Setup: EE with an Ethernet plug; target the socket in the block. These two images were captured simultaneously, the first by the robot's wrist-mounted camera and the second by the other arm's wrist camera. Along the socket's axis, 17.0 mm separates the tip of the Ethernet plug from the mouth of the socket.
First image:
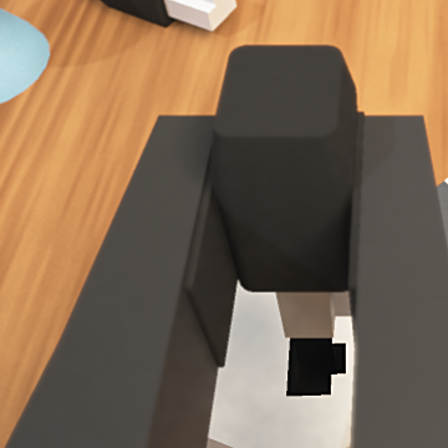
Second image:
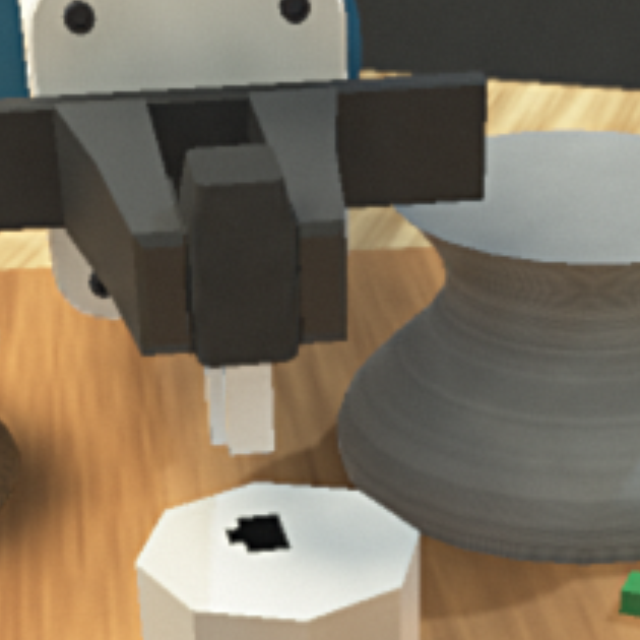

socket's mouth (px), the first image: (310, 359)
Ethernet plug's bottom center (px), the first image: (312, 301)
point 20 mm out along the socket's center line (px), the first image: (297, 295)
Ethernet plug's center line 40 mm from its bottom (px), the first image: (281, 95)
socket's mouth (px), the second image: (262, 533)
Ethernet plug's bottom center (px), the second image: (246, 435)
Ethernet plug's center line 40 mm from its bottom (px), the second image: (234, 171)
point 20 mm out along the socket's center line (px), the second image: (257, 413)
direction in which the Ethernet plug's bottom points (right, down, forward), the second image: [-0.01, 0.77, 0.63]
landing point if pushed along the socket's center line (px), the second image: (251, 536)
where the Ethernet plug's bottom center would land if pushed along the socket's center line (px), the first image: (322, 354)
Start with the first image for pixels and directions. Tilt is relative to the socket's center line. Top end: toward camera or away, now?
away
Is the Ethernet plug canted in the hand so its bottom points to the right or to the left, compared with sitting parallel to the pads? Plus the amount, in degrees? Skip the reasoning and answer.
0 deg
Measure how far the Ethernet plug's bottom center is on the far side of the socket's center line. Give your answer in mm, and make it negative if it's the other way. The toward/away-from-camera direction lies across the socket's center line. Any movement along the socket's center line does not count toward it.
0.3
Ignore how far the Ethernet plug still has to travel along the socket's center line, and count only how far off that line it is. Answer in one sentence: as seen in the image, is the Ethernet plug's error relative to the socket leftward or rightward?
Its error is rightward.
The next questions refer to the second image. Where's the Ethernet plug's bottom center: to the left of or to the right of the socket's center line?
left
